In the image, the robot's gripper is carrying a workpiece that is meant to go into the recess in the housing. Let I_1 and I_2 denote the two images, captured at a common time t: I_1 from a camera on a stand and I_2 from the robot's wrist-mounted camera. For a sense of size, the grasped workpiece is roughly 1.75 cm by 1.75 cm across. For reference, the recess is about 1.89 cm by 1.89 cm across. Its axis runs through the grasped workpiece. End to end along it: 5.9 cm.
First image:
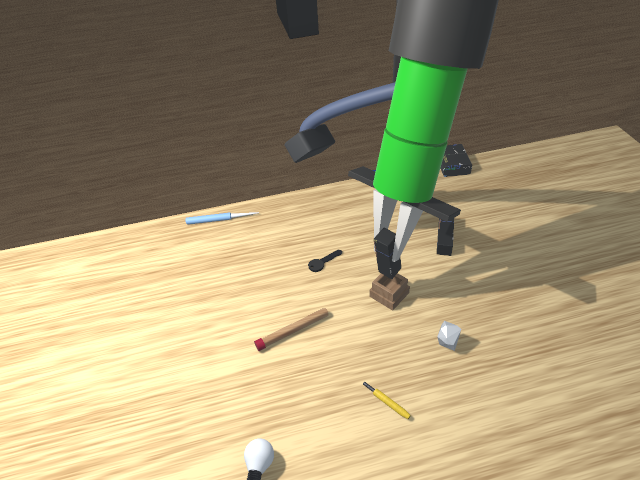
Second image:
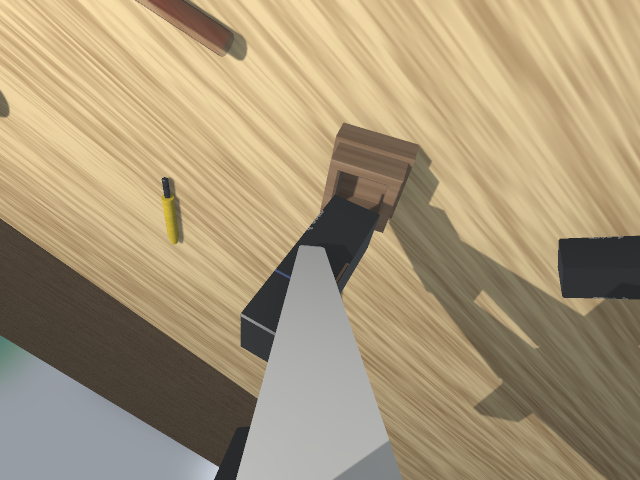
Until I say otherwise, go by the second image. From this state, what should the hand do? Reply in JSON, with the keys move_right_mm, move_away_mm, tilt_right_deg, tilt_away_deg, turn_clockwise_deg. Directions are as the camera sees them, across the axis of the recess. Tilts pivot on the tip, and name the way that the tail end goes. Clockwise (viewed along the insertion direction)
{"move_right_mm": -1.0, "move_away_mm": 1.3, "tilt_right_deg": 9, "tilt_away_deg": 0, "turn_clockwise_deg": 0}
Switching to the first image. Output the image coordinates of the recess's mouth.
(390, 280)
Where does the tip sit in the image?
(390, 270)
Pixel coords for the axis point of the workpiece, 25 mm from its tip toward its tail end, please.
(388, 256)
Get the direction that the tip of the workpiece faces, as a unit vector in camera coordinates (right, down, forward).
[0.18, 0.63, 0.76]
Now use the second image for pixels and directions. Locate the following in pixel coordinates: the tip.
(352, 221)
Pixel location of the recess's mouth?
(358, 198)
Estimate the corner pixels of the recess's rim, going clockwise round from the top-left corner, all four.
(339, 172), (387, 187), (375, 222), (331, 208)
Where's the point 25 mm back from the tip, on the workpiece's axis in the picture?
(322, 265)
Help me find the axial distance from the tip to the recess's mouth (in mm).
14.6
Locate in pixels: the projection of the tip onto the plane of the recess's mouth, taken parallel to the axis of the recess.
(361, 197)
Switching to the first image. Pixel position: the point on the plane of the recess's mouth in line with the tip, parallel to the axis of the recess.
(389, 279)
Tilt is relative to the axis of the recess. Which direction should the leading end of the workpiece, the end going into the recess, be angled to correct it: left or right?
left
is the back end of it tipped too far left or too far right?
left
